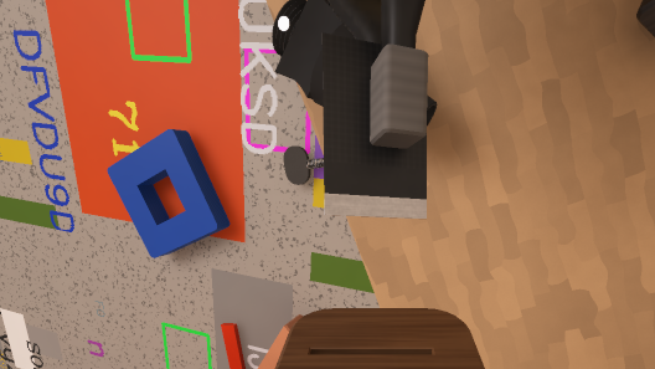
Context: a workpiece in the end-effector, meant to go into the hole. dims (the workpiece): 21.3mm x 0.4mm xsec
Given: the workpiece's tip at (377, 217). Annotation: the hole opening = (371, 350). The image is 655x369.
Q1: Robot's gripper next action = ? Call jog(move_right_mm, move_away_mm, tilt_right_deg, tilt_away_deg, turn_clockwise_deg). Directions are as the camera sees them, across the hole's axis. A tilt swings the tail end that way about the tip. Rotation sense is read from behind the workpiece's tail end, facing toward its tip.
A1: jog(-1.4, -16.7, 0, -25, 19)
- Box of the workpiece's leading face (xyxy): [326, 214, 424, 219]
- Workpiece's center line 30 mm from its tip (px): (376, 62)
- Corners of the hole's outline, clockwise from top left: (310, 348), (432, 348), (433, 353), (309, 353)
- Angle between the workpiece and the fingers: 3°
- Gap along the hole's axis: 20 mm
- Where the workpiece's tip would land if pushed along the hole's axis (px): (378, 305)
